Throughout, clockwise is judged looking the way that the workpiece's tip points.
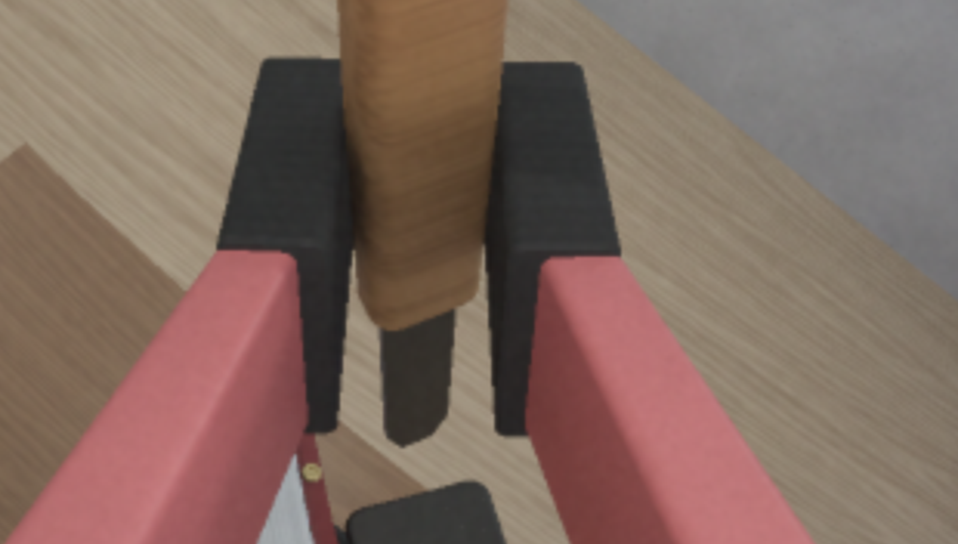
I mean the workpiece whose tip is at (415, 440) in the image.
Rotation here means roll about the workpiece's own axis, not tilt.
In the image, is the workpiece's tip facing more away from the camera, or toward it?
Away
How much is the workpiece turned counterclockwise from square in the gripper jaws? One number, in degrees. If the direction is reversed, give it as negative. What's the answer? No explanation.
24.9
